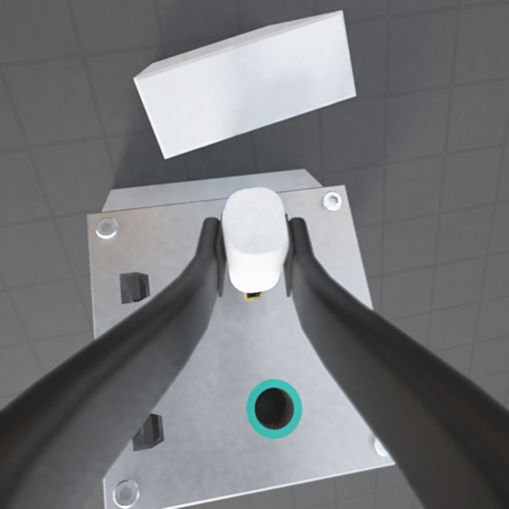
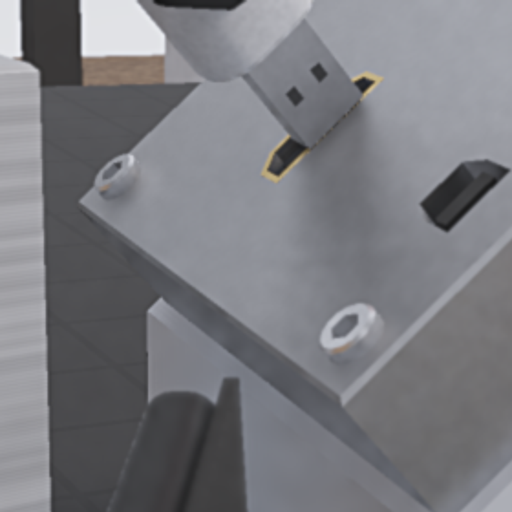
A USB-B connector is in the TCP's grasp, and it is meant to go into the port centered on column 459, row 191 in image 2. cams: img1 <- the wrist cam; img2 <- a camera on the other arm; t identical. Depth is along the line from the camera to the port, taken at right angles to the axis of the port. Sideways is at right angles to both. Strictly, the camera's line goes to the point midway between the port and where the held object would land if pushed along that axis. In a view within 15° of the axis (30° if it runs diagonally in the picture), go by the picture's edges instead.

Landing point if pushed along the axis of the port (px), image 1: [252, 274]

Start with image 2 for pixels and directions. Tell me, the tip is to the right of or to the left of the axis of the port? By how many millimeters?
6.2 mm left
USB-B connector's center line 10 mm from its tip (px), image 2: [267, 45]
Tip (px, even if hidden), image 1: [252, 274]
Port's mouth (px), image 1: [134, 287]
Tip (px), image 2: [322, 115]

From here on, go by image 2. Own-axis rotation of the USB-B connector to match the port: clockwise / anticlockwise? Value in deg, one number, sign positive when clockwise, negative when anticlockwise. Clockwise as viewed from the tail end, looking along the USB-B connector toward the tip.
-1
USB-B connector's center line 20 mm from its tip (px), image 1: [253, 254]
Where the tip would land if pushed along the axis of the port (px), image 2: [325, 118]
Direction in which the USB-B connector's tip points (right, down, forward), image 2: [0.51, 0.55, 0.65]

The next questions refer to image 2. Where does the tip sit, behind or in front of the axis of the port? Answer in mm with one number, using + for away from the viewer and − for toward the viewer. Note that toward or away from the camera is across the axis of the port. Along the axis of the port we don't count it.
+31.0

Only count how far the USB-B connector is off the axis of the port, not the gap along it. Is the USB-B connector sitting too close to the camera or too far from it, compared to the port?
Too far
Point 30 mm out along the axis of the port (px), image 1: [106, 258]

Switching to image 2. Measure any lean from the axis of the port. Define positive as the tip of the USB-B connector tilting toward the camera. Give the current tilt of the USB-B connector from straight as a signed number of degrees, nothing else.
-4
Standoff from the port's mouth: 0.4 mm

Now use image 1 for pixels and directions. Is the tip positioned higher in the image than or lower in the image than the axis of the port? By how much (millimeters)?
3.9 mm higher

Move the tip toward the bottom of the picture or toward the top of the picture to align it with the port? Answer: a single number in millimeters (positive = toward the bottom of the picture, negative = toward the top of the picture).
+3.9
